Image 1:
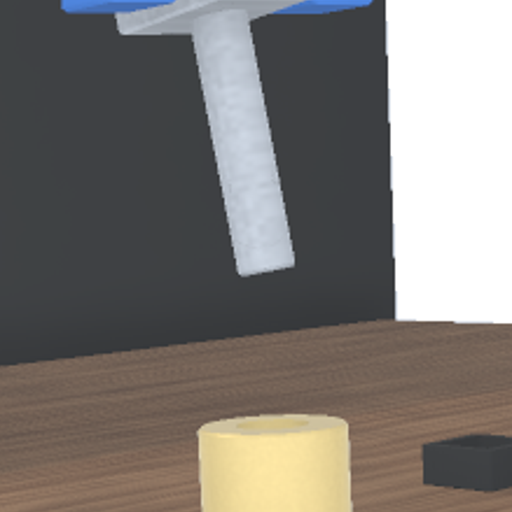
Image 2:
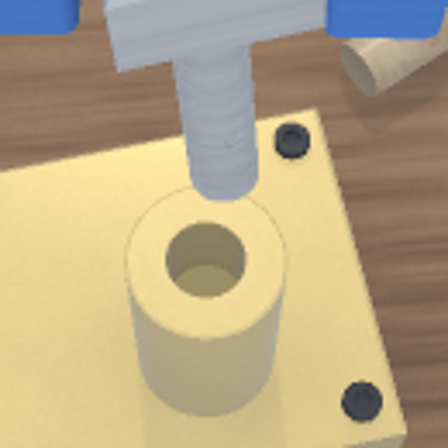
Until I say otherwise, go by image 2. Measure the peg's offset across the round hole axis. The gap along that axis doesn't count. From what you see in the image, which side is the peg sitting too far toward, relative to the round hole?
The right

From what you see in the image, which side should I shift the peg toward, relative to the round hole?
The left

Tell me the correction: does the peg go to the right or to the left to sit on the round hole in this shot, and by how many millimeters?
To the left, 2.1 millimeters

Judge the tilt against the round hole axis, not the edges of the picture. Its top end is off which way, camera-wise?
Away from the camera.

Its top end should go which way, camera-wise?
Toward the camera.

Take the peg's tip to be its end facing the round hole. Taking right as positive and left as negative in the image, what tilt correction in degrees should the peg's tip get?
-4.2°

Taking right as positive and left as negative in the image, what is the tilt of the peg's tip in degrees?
4.2°

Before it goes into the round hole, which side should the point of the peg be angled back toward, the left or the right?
It should be angled back toward the left.

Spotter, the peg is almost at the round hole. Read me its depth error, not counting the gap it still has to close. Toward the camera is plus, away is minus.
-2.5 mm
